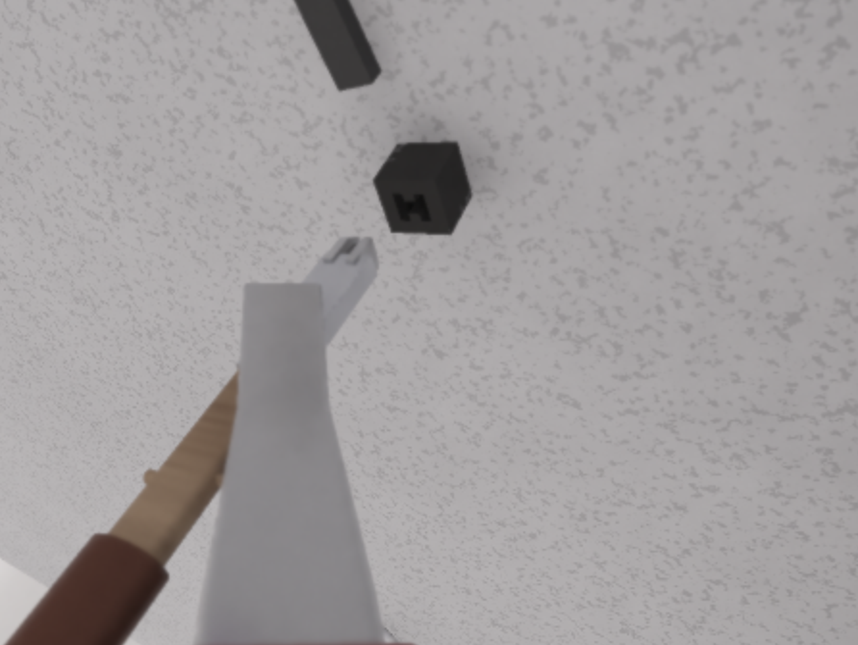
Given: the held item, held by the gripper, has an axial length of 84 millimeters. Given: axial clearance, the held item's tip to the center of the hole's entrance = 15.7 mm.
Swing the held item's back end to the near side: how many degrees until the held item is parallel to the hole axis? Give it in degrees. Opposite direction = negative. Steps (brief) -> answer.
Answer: Tip at (365, 245)
50 mm back along its center line: (207, 454)
If it were straight, that would be at (219, 475)
The difference has a component of 10.4 px to the near side
At about 2.84 px/mm, that's 10.4 / 2.84 = 3.7 mm
Its back end leans asin(3.7 / 50) = 4° that way, so its tip points to the far side
Answer: -4
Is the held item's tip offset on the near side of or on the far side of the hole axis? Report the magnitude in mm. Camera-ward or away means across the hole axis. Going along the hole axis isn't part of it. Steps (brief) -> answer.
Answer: Tip at (365, 245), hole at (411, 207)
Gap along the axis ≈ 15.7 mm
Pushed straight in, it lands at (398, 192)
Its miss has a component of 6.6 px to the near side
Scale that way ≈ 3.69 px/mm
Offset = 6.6 / 3.69 = 1.8 mm
Answer: 1.8 mm to the near side
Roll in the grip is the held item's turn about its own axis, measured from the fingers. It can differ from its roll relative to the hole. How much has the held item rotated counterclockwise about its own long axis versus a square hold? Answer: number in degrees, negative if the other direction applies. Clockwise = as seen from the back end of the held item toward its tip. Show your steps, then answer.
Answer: Across its tip, its midline runs from (356, 244) to (374, 245)
Square in the fingers, that would run from (356, 241) to (374, 248)
So it's rolled about 22° counterclockwise
Answer: 22
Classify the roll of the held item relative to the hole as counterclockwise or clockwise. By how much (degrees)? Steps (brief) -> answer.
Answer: Across its tip, its midline runs from (356, 244) to (374, 245)
Matched to the hole, that would run from (356, 244) to (374, 245)
So it's rolled about 0°
Answer: 0 deg
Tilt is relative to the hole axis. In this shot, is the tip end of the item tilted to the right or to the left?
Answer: It's tilted to the right.
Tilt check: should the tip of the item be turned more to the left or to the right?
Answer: left
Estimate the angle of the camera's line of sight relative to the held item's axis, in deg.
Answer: 45
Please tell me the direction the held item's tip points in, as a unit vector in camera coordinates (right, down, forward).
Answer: [0.47, -0.56, 0.68]
